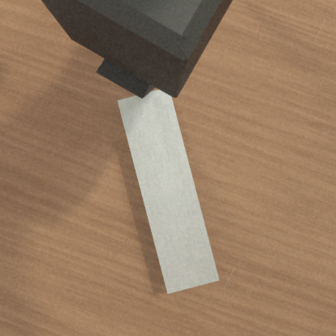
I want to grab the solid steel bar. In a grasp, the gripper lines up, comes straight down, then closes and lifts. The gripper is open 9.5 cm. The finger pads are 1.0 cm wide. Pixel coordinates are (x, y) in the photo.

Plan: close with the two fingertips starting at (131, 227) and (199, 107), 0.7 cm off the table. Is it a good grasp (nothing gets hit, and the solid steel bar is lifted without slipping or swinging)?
No
